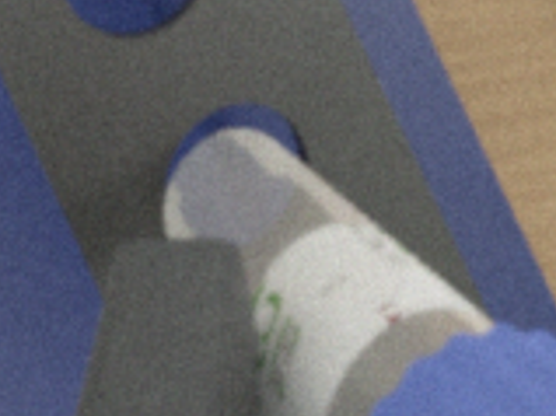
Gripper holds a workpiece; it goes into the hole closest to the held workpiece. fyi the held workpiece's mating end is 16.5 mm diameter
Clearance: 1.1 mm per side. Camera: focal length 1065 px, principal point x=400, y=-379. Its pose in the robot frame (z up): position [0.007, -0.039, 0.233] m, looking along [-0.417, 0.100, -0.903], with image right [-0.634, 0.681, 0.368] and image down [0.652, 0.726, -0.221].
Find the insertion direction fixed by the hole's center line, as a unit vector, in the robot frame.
[0.00, 0.00, -1.00]
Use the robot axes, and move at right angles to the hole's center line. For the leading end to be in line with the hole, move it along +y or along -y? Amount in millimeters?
0.7 mm +y
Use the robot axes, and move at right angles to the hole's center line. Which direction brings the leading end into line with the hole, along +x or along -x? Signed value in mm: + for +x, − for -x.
-2.0
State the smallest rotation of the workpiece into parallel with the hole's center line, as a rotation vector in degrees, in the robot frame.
[0, 0, 0]
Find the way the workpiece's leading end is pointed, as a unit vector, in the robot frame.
[0.00, 0.00, -1.00]
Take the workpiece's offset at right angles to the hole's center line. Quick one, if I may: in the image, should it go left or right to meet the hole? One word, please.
right
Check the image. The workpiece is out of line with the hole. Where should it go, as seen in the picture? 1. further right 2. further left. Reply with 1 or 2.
1
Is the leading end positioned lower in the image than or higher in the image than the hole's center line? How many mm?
1.0 mm lower
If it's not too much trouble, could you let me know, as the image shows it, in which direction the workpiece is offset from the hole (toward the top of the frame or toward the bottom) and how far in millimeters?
Toward the bottom of the frame, 1.0 mm
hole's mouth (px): x=239, y=182
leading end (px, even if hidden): x=230, y=199
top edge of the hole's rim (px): x=242, y=103
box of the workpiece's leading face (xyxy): [170, 134, 288, 266]
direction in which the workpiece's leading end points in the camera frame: [-0.37, 0.22, 0.90]
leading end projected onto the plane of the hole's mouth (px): x=224, y=192
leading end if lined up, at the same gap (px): x=245, y=189
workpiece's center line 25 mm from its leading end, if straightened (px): x=285, y=265
